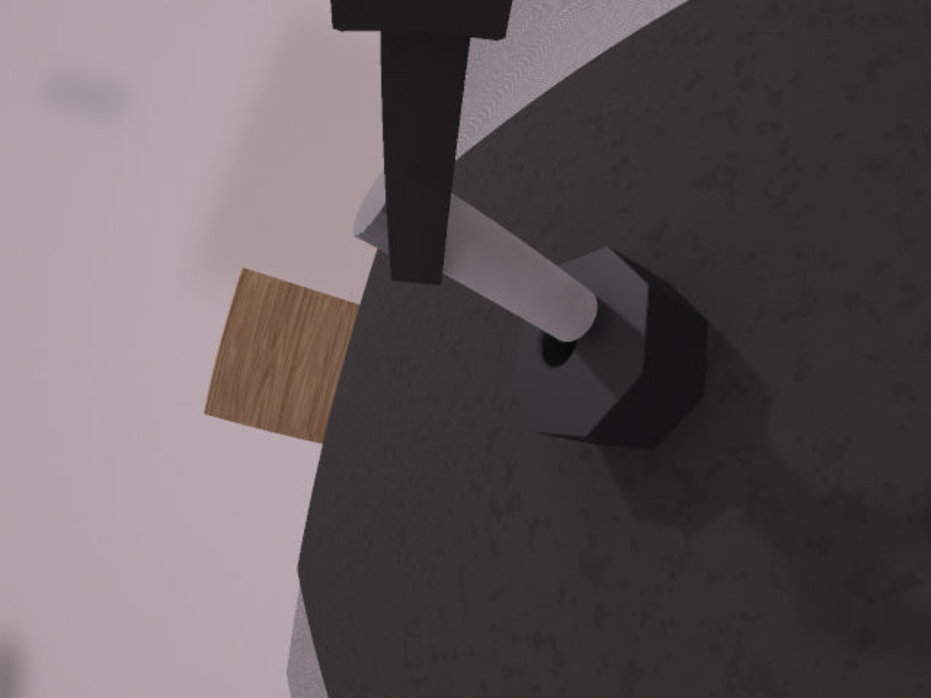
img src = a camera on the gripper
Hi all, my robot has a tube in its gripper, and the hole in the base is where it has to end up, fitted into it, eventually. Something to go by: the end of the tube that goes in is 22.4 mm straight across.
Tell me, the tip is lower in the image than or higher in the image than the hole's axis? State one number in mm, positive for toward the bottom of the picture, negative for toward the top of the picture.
-11.3

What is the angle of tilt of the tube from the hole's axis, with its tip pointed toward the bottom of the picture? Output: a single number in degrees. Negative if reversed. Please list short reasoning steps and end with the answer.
Tip at (575, 315)
50 mm back along its center line: (478, 253)
If it were straight, that would be at (463, 269)
The difference has a component of 20.0 px toward the top of the picture
At about 3.06 px/mm, that's 20.0 / 3.06 = 6.5 mm
Its tail end leans asin(6.5 / 50) = 7° that way, so its tip points toward the bottom of the picture
Answer: 7

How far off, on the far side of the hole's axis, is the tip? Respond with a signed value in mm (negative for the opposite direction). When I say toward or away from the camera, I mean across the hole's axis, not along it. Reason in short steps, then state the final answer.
Tip at (575, 315), hole at (556, 338)
Gap along the axis ≈ 4.2 mm
Pushed straight in, it lands at (582, 319)
Its miss has a component of 17.0 px nearer to the camera
Scale that way ≈ 1.52 px/mm
Offset = 17.0 / 1.52 = 11.2 mm
Answer: -11.2

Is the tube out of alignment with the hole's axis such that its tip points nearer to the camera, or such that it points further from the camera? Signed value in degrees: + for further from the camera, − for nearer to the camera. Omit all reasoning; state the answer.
6

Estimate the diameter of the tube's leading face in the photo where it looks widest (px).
52 px

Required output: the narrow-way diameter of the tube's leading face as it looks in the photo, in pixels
36 px

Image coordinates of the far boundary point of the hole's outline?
(542, 332)

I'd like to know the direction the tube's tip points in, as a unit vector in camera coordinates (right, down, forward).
[0.76, 0.36, 0.53]

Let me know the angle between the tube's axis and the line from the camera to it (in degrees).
47 degrees

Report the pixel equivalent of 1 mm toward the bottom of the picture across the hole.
2.4
